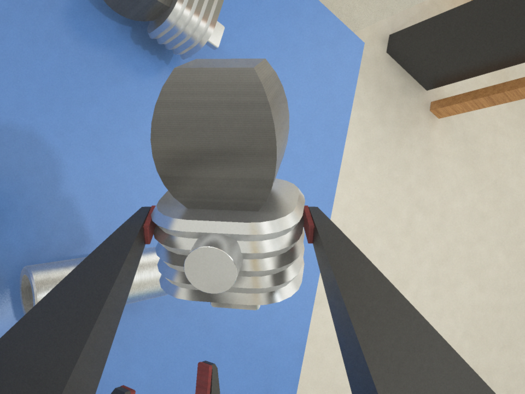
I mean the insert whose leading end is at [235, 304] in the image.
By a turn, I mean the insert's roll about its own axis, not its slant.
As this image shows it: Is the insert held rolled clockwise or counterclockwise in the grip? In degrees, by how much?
Clockwise, 11°

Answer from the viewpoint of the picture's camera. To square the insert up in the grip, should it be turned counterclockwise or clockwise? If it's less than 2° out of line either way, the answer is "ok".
Counterclockwise

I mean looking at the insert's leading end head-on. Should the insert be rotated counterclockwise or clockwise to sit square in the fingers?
Clockwise
